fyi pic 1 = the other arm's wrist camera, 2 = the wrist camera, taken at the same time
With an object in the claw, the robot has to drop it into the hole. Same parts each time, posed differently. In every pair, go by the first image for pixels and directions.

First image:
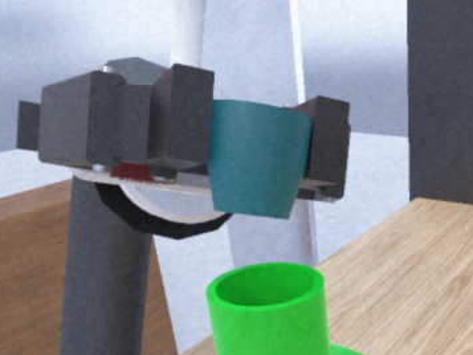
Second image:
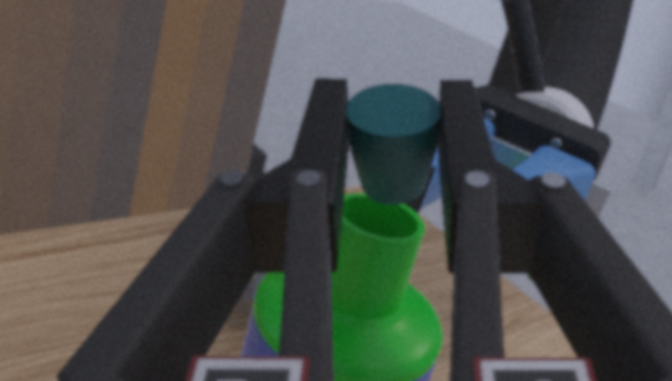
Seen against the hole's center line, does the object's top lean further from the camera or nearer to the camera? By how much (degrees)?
further, 18°
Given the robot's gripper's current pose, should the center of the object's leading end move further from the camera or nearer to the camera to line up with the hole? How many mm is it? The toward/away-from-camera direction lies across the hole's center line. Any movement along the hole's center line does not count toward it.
nearer, 8 mm
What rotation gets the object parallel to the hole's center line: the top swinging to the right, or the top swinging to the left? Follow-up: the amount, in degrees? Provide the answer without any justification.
left, 12°
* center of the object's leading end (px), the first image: (251, 215)

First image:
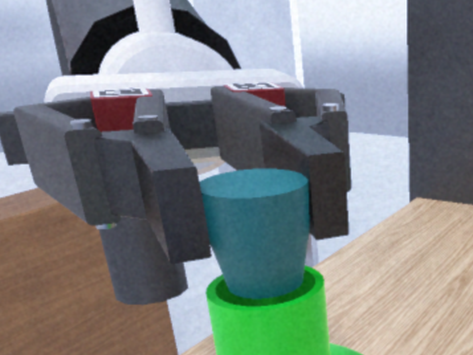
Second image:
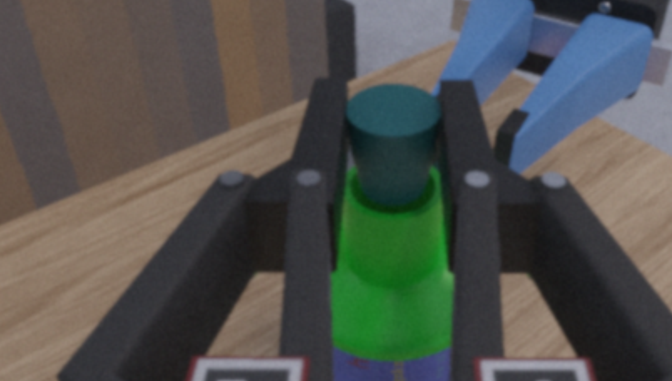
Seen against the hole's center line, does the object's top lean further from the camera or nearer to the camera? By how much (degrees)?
0°
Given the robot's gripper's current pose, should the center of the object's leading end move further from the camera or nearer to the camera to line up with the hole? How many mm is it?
0 mm
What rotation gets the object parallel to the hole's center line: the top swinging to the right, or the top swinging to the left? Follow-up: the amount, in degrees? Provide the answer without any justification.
0°
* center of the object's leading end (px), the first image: (266, 282)
